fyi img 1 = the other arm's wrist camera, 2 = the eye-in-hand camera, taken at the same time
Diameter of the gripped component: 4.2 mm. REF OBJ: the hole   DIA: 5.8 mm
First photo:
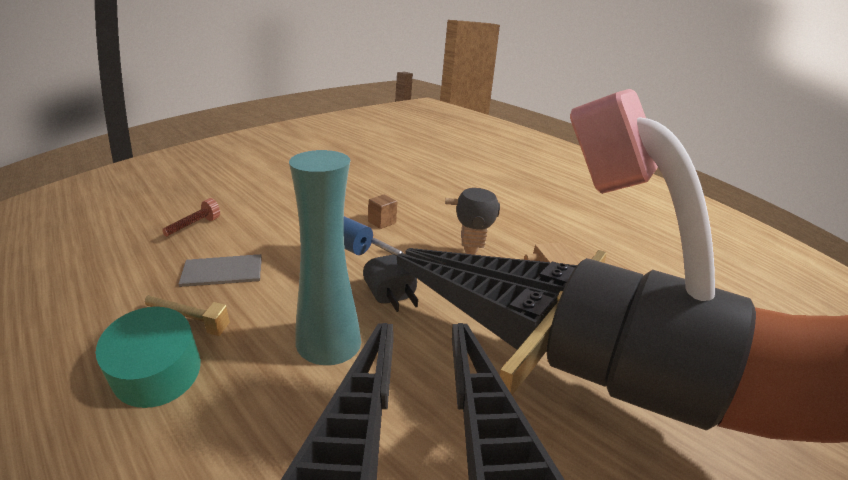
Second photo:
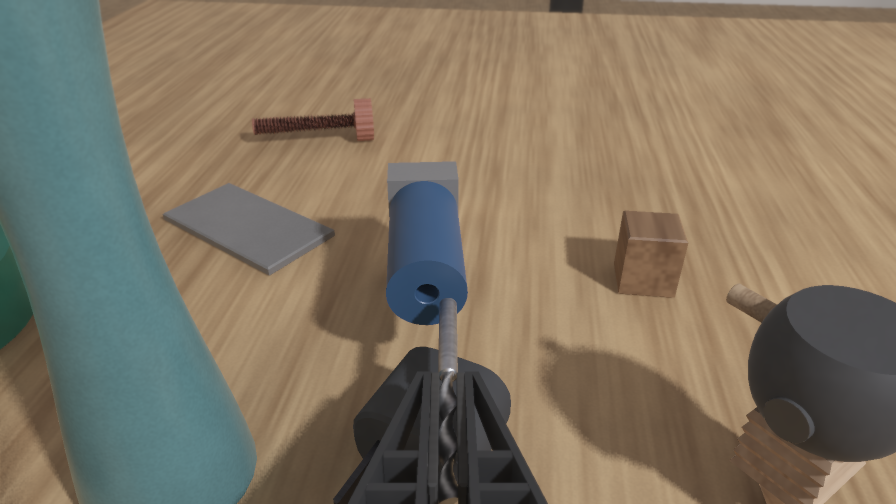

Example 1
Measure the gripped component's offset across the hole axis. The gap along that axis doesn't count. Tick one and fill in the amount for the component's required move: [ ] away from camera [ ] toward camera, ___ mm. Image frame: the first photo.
Toward camera, 3.9 mm
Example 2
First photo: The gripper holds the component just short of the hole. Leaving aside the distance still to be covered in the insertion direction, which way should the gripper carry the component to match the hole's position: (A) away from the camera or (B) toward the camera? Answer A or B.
B
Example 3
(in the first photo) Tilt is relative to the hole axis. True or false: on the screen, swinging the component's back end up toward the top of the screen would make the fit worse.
False
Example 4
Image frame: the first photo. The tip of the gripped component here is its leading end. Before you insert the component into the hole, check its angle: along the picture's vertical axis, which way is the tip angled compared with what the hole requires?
Up
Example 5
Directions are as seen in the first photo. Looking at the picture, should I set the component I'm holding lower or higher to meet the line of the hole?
lower
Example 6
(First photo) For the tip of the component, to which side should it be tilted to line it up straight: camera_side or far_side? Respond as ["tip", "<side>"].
["tip", "camera_side"]
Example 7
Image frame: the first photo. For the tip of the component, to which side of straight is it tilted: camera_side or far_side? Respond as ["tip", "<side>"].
["tip", "far_side"]
